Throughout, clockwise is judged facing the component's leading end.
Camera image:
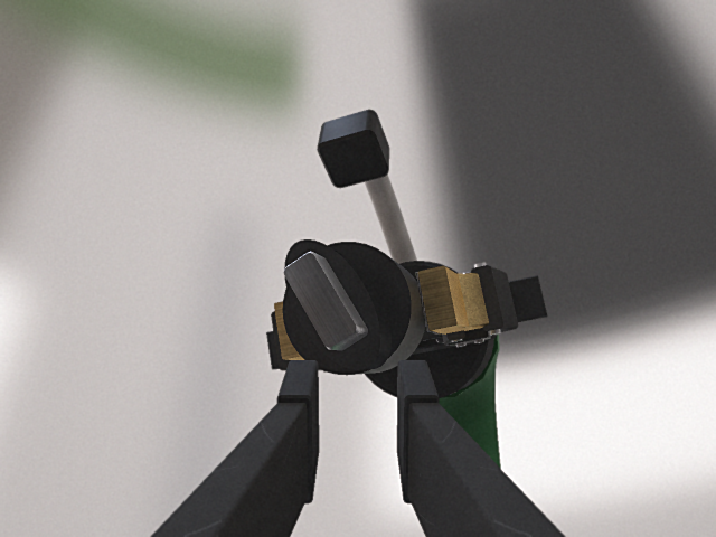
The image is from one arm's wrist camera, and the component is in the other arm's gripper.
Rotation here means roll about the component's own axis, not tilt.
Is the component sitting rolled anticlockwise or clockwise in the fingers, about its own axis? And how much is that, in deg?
21° anticlockwise
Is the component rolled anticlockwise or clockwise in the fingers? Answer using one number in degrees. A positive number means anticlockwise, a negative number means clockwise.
+21
